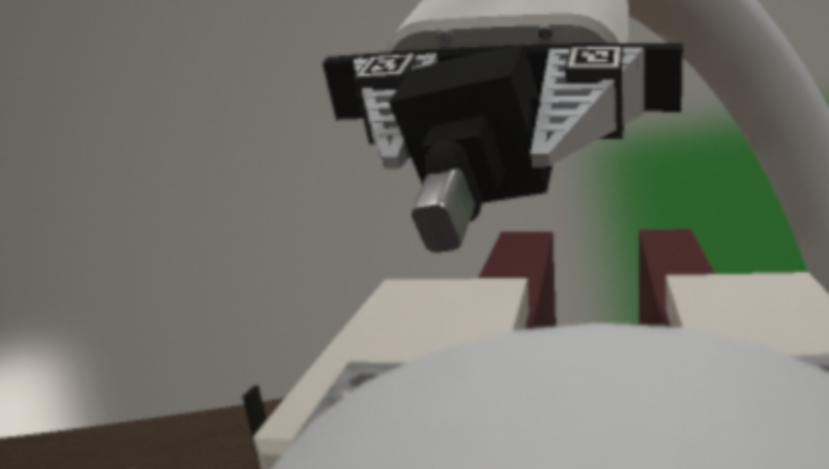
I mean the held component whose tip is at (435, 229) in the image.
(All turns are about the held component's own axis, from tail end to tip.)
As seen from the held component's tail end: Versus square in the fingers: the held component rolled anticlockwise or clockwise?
Clockwise
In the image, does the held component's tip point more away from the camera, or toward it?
Toward
